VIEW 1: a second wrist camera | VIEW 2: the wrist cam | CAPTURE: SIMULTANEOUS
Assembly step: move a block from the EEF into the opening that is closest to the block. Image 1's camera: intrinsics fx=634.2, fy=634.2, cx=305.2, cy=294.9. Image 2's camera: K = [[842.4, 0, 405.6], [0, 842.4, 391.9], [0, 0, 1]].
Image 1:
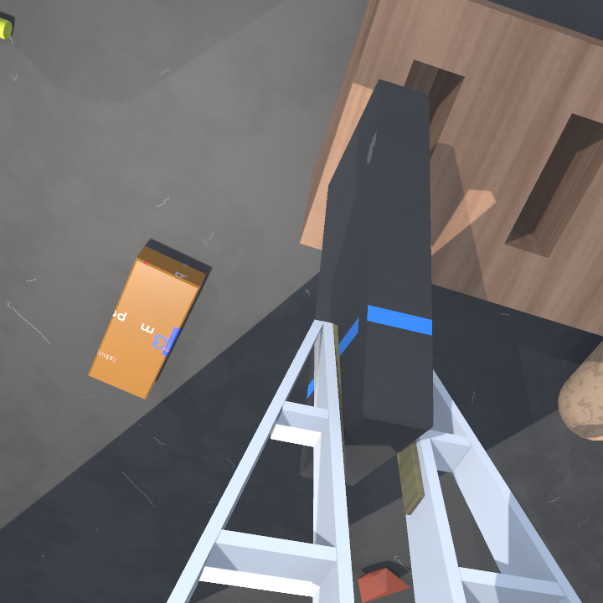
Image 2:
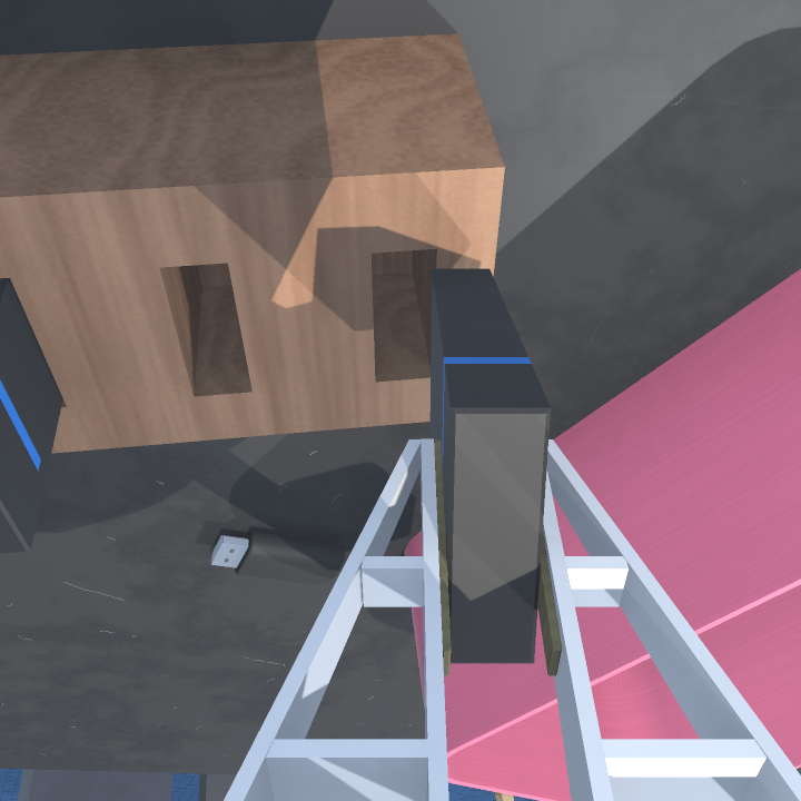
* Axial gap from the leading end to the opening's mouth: 10 mm
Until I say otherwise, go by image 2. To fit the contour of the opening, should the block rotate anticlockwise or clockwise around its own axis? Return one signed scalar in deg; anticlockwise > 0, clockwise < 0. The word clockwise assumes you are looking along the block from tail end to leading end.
1
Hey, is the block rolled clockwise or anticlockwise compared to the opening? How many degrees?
Clockwise, 1 deg
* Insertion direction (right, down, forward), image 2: [-0.11, -0.73, 0.67]
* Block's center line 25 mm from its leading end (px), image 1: [369, 237]
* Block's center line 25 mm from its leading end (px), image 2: [468, 403]
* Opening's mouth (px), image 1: [410, 141]
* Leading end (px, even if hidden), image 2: [458, 353]
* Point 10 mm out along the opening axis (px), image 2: [410, 357]
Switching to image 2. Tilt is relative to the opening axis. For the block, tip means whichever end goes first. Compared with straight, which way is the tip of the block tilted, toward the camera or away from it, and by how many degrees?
Away from the camera, 28°
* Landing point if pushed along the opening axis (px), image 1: [373, 129]
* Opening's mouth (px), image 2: [404, 320]
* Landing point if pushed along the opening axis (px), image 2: [450, 316]
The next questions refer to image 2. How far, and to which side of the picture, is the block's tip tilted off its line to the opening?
2° to the right
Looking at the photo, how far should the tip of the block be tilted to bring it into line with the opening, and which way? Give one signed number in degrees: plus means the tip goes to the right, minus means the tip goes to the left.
-2°
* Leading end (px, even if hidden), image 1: [374, 142]
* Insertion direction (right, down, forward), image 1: [0.07, -0.49, 0.87]
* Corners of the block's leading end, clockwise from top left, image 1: [380, 80], [425, 93], [368, 193], [331, 183]
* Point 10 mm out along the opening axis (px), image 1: [414, 154]
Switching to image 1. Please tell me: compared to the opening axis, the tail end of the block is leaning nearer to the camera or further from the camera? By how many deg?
Further, 27 deg
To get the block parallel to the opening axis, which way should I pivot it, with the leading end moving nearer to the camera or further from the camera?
Further
